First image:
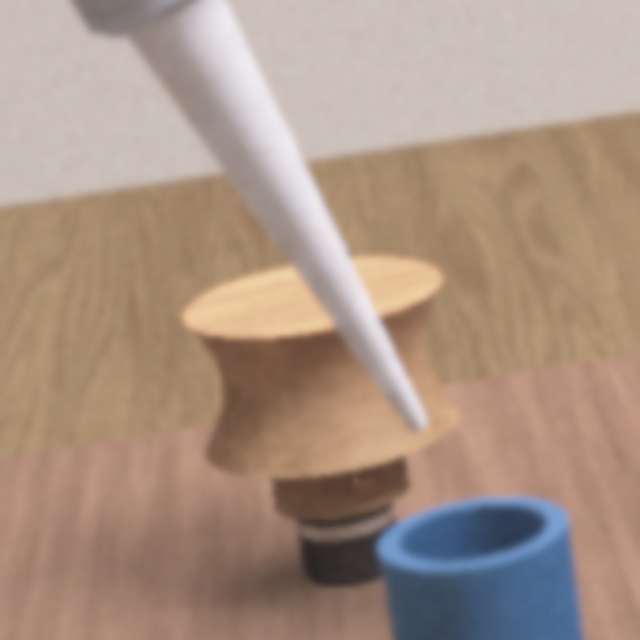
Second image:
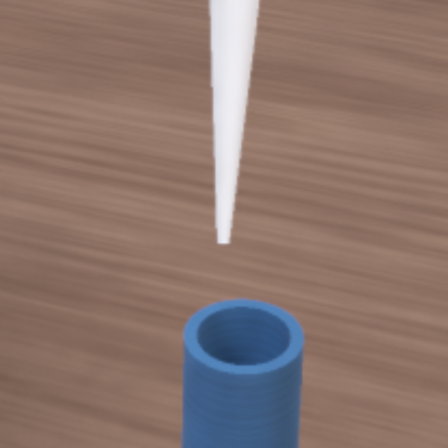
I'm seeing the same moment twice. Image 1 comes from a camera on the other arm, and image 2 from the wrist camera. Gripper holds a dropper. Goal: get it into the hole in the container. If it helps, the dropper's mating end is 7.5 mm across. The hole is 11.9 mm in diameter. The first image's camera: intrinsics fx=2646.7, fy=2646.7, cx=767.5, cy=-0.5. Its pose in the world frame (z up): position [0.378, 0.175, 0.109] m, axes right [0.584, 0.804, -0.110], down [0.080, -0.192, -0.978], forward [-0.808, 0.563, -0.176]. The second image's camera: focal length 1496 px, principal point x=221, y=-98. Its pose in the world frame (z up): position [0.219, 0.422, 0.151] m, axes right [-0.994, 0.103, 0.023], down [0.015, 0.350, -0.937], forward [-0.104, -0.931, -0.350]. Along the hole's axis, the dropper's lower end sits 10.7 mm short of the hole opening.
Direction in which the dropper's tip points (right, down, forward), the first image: [0.43, 0.85, 0.32]
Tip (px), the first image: x=419, y=426
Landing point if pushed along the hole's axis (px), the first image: x=437, y=557
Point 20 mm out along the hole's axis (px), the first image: x=440, y=291
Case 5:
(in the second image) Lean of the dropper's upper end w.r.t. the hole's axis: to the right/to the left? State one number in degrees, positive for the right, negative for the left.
1
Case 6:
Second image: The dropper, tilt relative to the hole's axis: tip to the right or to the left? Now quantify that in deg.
Left, 1°
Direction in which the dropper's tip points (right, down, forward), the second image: [-0.05, 1.00, -0.02]
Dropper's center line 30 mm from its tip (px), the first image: x=226, y=102
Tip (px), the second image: x=223, y=242
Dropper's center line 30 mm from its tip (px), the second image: x=234, y=4
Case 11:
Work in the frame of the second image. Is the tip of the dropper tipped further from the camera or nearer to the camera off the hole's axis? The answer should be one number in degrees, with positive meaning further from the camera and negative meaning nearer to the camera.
-22
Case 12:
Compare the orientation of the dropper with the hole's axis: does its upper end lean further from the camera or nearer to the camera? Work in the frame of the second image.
Further
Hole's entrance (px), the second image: x=243, y=335
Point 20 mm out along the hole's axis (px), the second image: x=248, y=197
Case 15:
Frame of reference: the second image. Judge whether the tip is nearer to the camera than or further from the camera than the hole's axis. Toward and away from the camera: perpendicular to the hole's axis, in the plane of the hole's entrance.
Further
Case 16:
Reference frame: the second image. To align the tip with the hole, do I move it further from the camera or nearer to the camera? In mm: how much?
Nearer, 4.3 mm
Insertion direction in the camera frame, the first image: [0.11, 0.98, 0.18]
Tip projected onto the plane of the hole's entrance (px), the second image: x=221, y=314
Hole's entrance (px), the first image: x=473, y=532
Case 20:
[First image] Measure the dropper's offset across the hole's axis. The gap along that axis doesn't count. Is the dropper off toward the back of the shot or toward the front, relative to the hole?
Toward the front
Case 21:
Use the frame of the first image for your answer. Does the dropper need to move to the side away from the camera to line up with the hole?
Yes
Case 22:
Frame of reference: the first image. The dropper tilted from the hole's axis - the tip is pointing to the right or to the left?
Right
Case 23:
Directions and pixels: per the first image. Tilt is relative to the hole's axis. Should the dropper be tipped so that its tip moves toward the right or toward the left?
Its tip should move toward the left.
